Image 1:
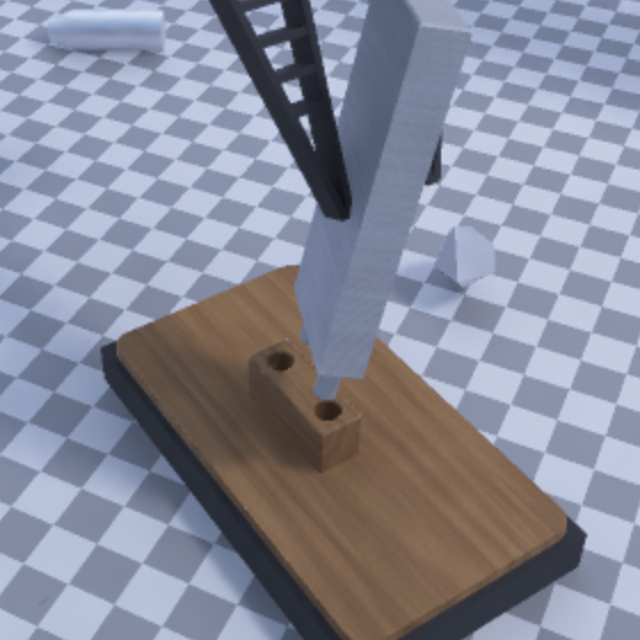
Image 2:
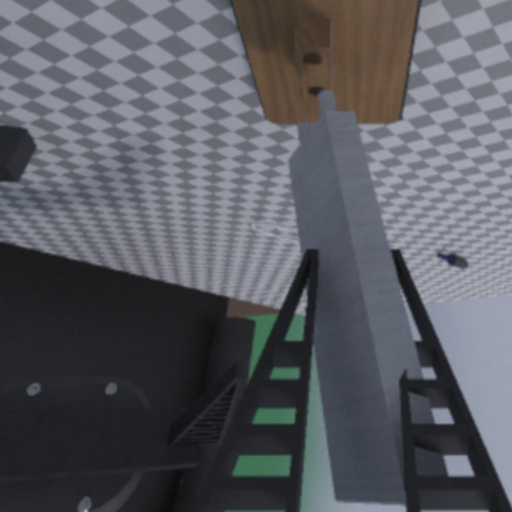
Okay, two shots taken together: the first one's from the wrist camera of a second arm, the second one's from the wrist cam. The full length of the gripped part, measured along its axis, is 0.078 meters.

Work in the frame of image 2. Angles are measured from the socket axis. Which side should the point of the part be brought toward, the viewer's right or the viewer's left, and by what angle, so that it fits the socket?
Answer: The viewer's right, 13°
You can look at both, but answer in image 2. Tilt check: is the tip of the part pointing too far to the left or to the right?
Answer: left
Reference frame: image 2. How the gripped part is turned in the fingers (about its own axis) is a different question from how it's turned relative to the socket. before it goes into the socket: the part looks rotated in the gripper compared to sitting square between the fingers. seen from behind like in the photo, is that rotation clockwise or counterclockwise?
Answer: clockwise
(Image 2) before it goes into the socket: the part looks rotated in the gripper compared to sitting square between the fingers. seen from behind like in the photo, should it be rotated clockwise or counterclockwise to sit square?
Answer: counterclockwise
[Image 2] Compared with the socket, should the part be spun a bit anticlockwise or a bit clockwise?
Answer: anticlockwise
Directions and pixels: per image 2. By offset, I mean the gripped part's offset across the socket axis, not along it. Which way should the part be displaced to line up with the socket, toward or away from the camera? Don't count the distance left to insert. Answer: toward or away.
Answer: toward
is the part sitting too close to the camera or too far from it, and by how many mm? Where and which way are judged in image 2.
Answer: too far from the camera, 4 mm
